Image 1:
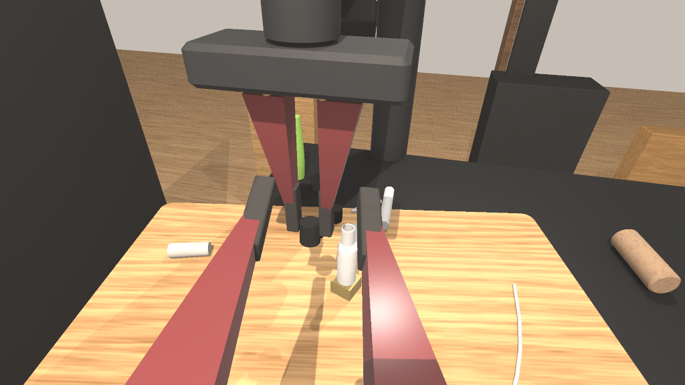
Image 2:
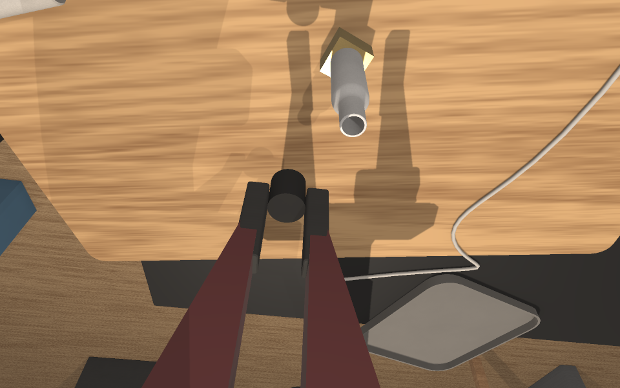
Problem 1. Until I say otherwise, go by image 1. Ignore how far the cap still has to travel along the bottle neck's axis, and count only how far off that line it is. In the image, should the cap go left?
No
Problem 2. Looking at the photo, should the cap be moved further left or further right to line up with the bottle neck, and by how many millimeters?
Further right, 33.5 mm
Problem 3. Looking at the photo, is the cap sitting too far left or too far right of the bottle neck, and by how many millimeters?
Too far left, 33.5 mm
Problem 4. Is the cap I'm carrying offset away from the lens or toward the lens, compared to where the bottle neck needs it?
It's offset toward the lens.
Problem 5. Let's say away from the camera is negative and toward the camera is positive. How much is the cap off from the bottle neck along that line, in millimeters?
+25.6 mm
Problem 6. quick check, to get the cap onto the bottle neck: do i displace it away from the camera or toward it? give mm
away from the camera, 25.6 mm
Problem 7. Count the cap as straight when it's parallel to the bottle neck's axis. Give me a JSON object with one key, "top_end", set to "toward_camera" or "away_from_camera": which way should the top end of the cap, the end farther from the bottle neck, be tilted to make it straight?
{"top_end": "toward_camera"}
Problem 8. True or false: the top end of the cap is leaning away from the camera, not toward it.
True
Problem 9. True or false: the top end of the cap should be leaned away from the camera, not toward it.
False
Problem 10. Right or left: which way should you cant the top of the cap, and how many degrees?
Left, 2 degrees
